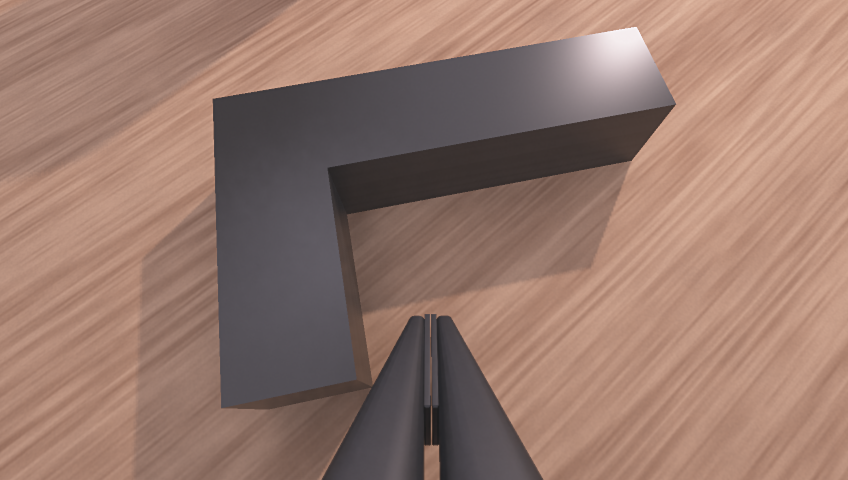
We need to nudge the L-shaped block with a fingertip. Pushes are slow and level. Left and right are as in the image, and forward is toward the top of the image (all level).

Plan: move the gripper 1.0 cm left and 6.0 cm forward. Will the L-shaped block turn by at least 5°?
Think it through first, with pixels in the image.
The push goes from (430, 332) to (393, 128).
In the image, it goes mostly up.
The center of mass is at (401, 175).
The push's line passes through the center of mass.
Pushing up, through the center of mass, slides it with almost no turn.
Answer: No.

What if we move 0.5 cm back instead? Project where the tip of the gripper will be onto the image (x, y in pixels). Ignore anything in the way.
(430, 354)

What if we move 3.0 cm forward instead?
(429, 218)
